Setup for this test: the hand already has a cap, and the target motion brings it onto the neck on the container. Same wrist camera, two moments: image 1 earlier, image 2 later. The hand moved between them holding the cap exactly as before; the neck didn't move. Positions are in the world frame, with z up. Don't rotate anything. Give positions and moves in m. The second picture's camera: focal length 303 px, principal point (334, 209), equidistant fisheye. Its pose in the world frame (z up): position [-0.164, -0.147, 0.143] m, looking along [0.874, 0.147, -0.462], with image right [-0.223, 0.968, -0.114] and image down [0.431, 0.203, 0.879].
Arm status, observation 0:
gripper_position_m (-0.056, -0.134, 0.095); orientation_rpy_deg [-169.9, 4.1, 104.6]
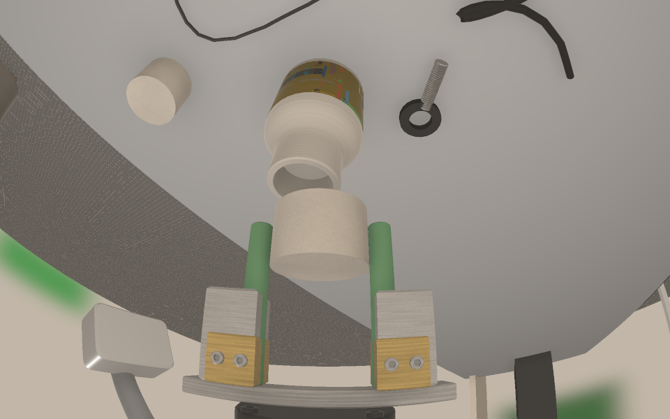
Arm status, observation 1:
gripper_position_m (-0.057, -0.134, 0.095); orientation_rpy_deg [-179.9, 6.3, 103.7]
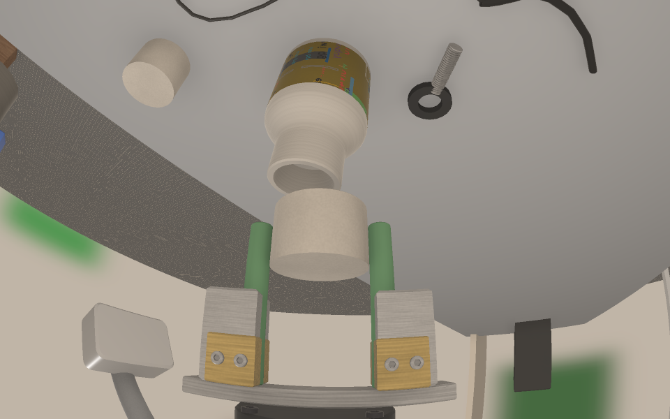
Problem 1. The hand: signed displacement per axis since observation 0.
(-0.001, 0.000, 0.000)
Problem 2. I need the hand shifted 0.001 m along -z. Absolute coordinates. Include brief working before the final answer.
Now at (-0.057, -0.134, 0.095)
Move by (0.000, 0.000, -0.001)
x: -0.057 + 0.000 = -0.057
y: -0.134 + 0.000 = -0.134
z: 0.095 - 0.001 = 0.094
Answer: (-0.057, -0.134, 0.094)
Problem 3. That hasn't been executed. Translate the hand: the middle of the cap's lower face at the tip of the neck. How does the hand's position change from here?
(0.001, -0.009, -0.012)
